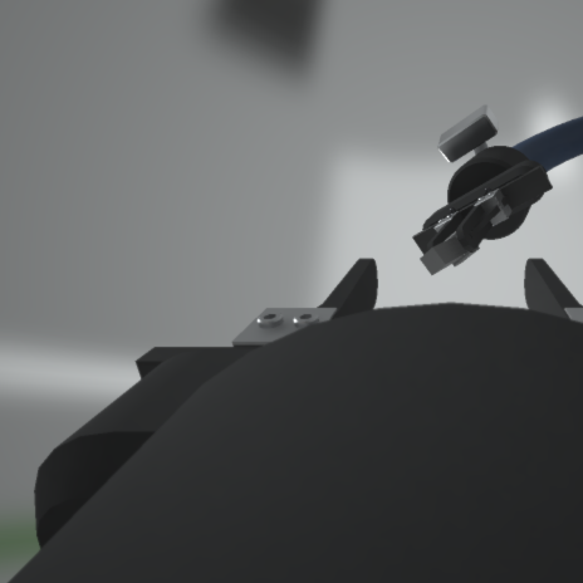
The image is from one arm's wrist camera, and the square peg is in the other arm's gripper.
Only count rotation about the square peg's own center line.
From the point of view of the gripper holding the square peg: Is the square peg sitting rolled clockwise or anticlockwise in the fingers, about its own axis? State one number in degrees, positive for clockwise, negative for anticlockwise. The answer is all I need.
12

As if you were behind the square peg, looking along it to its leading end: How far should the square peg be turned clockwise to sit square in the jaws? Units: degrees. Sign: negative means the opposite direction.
-12

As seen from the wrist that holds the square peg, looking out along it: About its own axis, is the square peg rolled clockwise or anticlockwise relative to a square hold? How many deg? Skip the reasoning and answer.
12° clockwise
